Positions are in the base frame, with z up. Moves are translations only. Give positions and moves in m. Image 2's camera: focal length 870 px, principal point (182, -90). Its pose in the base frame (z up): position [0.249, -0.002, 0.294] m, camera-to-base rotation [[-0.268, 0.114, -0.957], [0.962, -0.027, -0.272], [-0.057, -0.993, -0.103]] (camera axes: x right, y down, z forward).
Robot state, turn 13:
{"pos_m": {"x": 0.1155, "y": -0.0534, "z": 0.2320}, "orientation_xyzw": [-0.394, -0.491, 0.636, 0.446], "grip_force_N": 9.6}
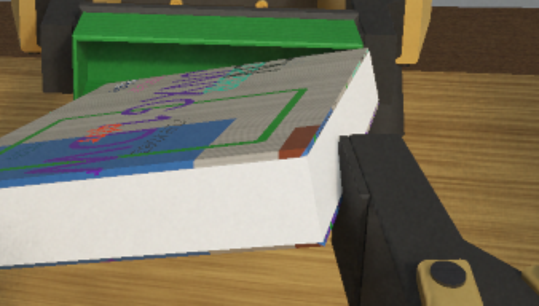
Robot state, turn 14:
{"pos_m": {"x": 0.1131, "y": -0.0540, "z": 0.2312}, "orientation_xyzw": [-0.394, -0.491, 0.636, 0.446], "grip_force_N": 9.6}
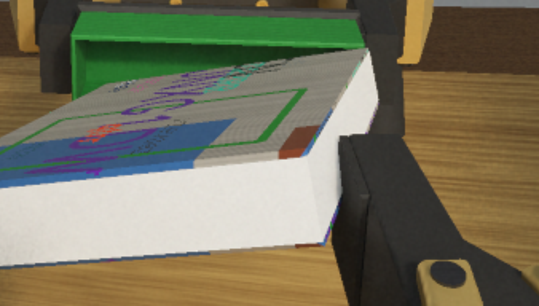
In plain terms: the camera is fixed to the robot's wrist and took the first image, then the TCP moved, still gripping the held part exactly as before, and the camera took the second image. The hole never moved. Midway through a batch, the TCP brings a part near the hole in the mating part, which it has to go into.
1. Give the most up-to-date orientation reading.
[-0.394, -0.491, 0.636, 0.446]

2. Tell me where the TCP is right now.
{"x": 0.1131, "y": -0.0540, "z": 0.2312}

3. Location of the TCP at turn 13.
{"x": 0.1155, "y": -0.0534, "z": 0.2320}

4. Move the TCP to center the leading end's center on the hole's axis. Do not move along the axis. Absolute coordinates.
{"x": 0.1143, "y": -0.0597, "z": 0.2311}
